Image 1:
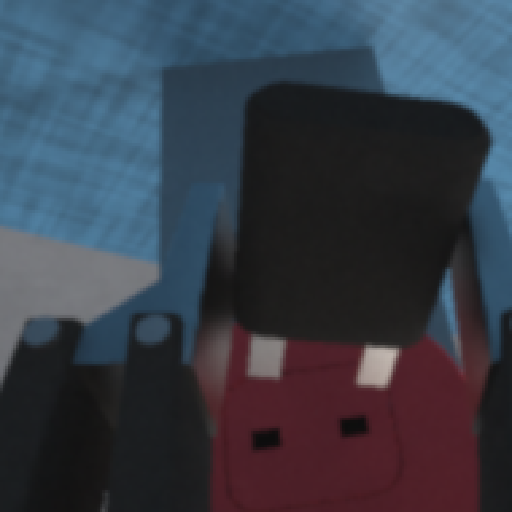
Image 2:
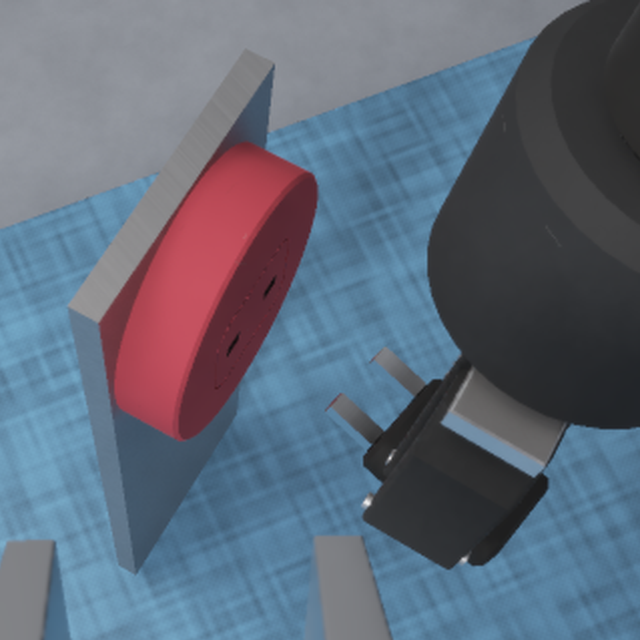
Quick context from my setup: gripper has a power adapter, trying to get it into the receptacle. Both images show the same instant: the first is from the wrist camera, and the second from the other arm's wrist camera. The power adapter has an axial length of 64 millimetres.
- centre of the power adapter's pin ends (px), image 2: (354, 377)
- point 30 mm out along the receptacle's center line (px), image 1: (303, 383)

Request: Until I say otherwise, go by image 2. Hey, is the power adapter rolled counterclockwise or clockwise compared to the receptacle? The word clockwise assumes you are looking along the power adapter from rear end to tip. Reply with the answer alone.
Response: clockwise

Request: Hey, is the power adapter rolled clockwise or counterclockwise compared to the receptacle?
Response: clockwise

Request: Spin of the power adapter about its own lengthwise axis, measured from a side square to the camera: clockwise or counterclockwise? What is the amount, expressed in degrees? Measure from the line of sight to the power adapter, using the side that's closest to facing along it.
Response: clockwise, 35°
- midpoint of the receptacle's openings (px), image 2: (251, 315)
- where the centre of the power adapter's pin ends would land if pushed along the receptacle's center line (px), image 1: (323, 436)
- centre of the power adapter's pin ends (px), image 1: (317, 374)

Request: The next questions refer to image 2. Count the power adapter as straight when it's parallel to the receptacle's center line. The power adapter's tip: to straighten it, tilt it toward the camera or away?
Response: Away, by 5°.

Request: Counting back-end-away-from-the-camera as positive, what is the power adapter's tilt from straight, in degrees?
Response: 5 degrees
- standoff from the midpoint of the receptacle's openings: 36.2 mm
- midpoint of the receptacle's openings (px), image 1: (310, 432)
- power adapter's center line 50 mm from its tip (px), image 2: (480, 494)
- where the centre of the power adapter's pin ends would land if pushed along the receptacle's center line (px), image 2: (246, 321)

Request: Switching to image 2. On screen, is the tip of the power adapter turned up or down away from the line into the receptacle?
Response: up

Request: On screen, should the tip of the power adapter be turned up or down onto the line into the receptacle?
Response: down
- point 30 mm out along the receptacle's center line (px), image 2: (340, 362)

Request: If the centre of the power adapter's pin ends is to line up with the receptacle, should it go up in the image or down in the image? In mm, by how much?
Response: up, 2.1 mm
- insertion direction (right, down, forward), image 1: [0.01, 0.60, 0.80]

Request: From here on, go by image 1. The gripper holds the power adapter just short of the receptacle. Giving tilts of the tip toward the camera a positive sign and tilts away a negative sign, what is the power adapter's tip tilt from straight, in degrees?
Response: +11°

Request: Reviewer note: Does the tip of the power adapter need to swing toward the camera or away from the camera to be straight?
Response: The tip needs to swing 11° away from the camera.
